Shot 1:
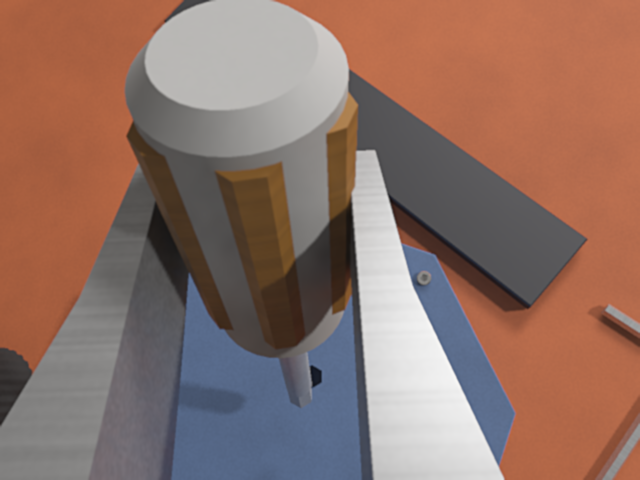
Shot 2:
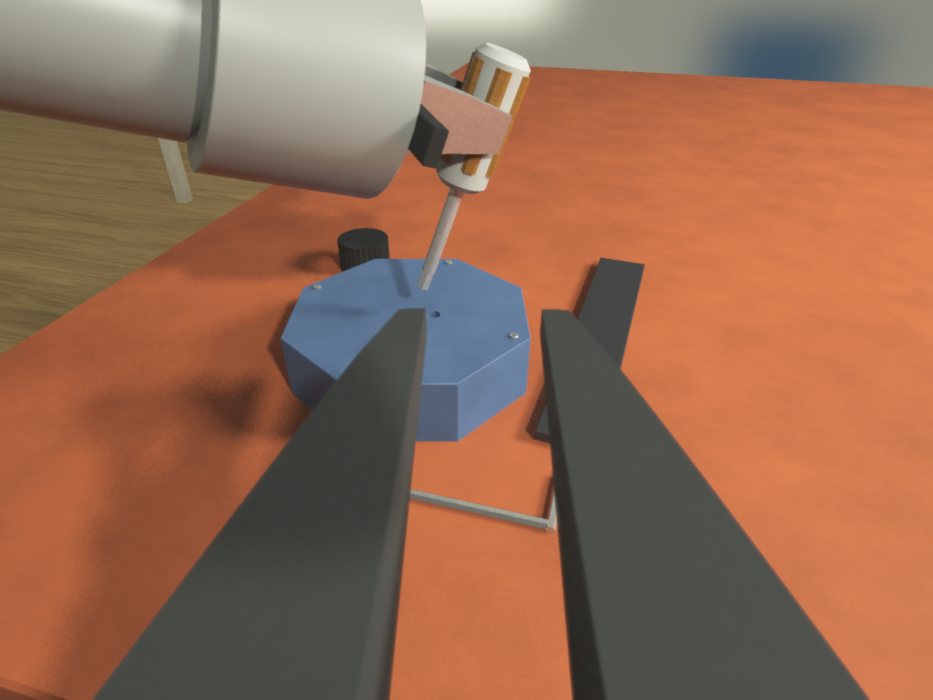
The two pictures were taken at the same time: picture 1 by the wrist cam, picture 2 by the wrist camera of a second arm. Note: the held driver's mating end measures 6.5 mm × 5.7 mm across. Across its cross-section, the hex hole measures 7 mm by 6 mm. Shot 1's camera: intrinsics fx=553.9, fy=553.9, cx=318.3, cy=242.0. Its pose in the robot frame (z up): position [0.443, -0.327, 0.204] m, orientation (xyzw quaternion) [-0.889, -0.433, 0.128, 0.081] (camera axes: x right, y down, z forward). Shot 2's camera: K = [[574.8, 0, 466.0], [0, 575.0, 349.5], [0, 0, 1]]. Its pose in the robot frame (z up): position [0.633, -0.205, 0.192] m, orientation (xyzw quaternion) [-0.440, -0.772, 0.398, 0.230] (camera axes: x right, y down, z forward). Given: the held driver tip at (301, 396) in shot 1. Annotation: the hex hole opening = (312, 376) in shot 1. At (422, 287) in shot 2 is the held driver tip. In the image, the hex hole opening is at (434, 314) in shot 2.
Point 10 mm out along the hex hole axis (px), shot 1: (306, 375)
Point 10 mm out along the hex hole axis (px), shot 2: (433, 297)
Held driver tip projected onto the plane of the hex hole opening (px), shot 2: (423, 316)
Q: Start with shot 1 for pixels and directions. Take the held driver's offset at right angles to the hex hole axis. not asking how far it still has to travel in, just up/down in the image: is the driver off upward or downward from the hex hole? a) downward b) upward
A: a
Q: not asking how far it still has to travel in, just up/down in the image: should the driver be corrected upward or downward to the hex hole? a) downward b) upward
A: b
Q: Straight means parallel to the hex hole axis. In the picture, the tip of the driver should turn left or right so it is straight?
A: right
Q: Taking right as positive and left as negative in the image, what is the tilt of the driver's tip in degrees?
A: -7°
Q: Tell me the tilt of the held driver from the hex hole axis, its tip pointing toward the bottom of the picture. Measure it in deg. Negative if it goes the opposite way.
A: 18
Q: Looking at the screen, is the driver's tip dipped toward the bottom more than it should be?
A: Yes
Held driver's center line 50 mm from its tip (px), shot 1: (285, 315)
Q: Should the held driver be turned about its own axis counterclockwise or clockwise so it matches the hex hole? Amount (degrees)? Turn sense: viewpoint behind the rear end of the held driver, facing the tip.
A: Clockwise, 2°
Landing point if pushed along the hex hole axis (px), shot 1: (311, 396)
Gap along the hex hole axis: 17.0 mm
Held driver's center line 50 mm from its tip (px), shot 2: (455, 194)
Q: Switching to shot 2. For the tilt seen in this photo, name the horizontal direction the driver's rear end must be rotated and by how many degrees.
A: Left, 19°
